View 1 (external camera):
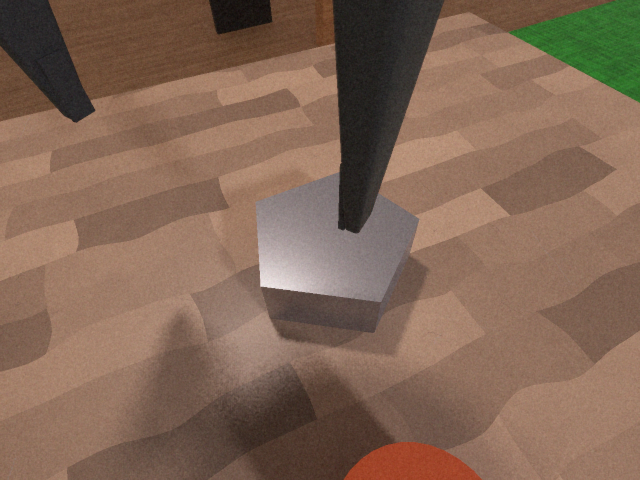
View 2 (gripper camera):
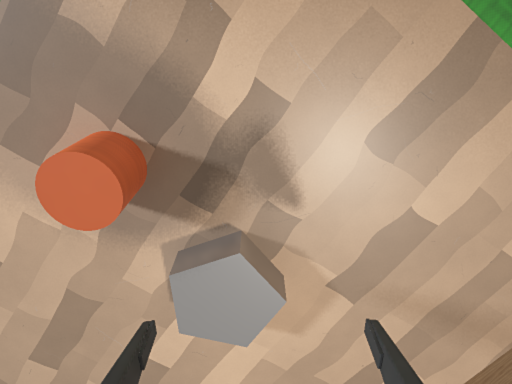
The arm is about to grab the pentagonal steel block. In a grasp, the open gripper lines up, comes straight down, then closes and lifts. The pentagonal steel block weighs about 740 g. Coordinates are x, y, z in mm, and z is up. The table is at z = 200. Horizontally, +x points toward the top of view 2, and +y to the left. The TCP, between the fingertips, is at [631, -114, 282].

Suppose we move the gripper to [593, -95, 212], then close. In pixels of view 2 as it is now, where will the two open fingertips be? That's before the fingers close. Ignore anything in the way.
[162, 289] and [299, 288]

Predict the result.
It's held firmly, and lifts cleanly.
